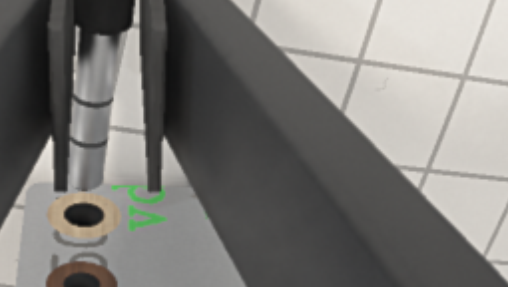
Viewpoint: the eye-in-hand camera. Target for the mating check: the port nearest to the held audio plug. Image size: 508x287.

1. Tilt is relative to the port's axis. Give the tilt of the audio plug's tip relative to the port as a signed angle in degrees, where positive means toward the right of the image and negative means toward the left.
-3°

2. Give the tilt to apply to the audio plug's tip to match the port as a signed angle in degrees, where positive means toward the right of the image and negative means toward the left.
+3°

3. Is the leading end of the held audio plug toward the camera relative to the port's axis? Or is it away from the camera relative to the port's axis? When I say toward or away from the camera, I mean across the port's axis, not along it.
Toward

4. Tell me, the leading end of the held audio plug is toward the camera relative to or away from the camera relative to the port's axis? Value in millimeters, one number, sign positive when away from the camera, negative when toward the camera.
-1

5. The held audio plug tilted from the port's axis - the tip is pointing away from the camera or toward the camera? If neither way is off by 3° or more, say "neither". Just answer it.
neither

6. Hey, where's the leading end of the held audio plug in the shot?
[83, 183]

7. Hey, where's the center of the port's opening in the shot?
[84, 214]

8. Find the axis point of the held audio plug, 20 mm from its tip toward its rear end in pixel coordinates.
[95, 78]

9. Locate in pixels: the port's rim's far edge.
[84, 202]

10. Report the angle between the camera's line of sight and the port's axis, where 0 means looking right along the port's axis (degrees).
52°

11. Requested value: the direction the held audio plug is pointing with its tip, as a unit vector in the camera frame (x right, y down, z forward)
[-0.10, 0.92, 0.38]

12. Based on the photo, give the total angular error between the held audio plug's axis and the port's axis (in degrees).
3°
